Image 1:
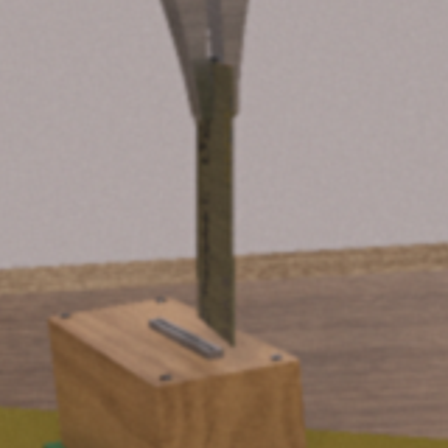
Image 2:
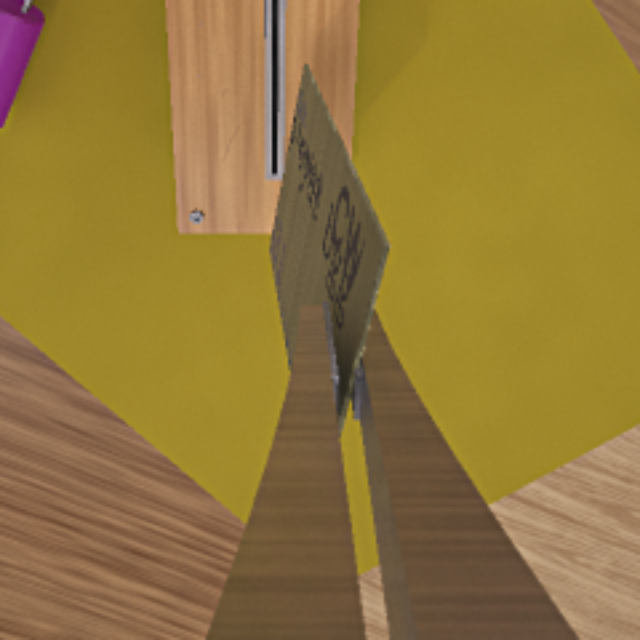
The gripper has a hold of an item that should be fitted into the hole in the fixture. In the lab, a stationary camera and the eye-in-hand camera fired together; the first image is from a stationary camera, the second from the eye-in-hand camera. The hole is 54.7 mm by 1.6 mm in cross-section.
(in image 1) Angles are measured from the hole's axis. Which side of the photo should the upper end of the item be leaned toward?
The left.
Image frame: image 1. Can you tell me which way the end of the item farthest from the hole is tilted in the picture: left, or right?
Right
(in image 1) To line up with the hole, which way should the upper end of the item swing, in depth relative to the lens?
Toward the lens
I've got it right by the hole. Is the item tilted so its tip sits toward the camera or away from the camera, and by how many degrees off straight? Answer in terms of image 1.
Tip toward the camera, 2°
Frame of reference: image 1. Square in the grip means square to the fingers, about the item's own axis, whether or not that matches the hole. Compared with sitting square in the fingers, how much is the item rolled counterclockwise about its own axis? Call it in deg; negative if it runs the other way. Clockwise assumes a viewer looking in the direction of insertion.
-9
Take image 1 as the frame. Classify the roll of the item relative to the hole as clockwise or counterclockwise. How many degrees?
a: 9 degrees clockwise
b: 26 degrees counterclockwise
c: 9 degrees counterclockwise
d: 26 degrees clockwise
a
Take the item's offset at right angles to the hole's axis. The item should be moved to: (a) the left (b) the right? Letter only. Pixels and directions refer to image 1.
a
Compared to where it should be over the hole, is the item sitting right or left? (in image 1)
right
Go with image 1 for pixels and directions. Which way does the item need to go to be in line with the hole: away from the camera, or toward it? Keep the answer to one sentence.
It needs to go away from the camera.
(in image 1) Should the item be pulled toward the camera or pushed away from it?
pushed
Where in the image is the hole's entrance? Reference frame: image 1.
(183, 333)
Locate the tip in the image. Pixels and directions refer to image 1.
(215, 331)
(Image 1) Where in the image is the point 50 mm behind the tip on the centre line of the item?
(214, 177)
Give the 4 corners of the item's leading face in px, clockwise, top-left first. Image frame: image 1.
(197, 317), (200, 317), (233, 346), (231, 347)
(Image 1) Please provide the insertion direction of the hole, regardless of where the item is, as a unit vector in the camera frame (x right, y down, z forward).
[0.09, 0.97, 0.25]
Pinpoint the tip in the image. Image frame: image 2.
(287, 160)
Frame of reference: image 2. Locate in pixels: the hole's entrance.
(275, 78)
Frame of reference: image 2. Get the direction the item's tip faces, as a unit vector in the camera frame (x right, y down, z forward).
[-0.09, -0.39, 0.92]
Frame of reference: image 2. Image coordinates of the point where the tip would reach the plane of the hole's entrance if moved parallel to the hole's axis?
(286, 154)
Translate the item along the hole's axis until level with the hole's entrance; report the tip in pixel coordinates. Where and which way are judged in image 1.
(216, 344)
